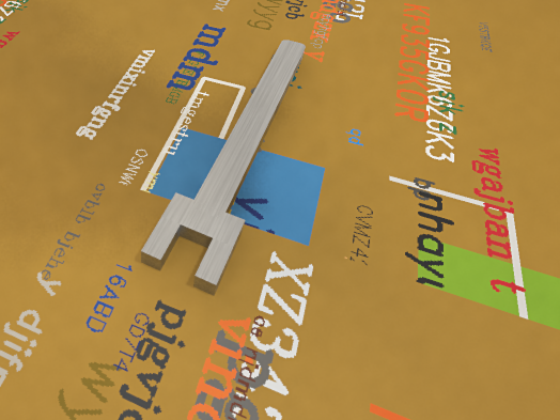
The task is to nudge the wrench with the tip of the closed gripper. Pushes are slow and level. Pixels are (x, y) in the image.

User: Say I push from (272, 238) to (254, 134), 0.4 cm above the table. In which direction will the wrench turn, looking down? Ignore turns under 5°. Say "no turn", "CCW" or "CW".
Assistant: no turn
